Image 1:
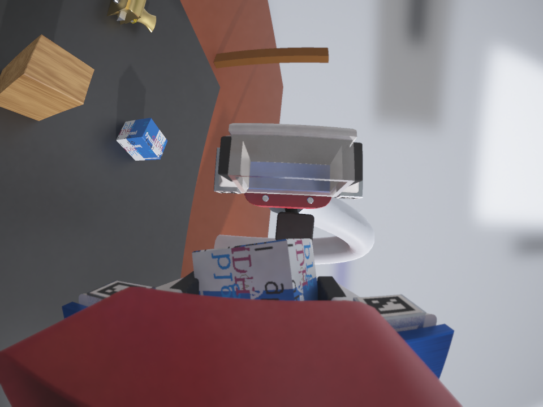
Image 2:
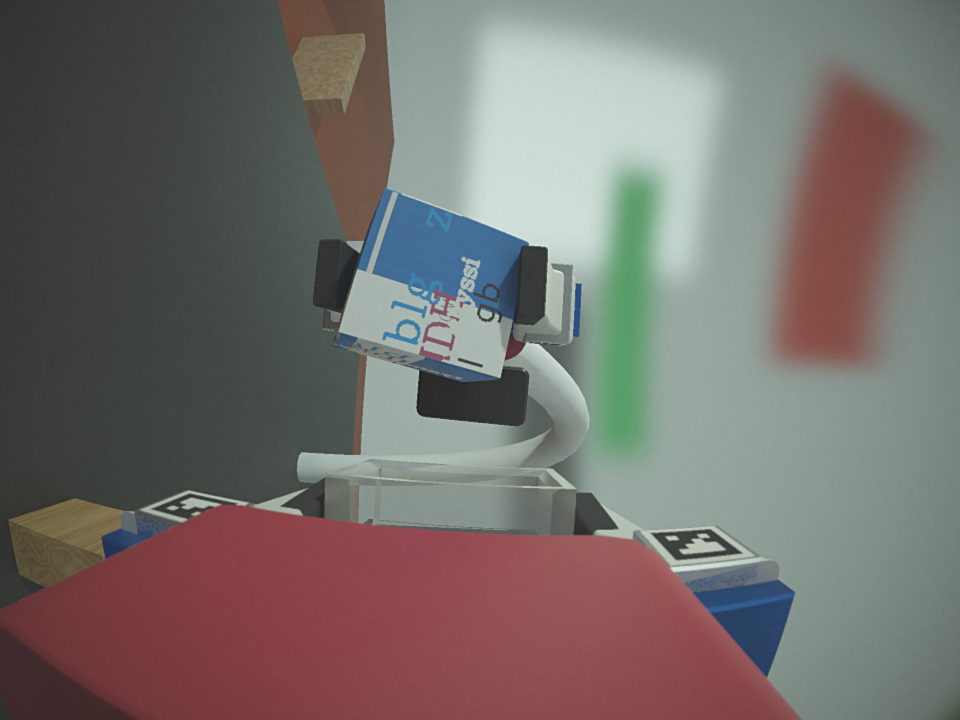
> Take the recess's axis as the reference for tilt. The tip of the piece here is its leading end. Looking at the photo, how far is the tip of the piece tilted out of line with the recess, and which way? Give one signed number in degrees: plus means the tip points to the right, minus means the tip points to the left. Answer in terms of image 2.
-10°
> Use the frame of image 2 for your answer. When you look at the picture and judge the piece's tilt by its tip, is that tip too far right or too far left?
The tip is too far left.
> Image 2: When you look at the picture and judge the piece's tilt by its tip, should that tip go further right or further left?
The tip should go further right.
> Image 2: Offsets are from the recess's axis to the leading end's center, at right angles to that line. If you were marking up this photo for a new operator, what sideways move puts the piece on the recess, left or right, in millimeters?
Right, 14.0 mm
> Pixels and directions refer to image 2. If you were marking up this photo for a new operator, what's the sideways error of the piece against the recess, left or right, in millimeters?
Left, 14.0 mm
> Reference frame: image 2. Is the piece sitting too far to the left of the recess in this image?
Yes
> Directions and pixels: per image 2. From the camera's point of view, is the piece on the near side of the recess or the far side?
The far side.
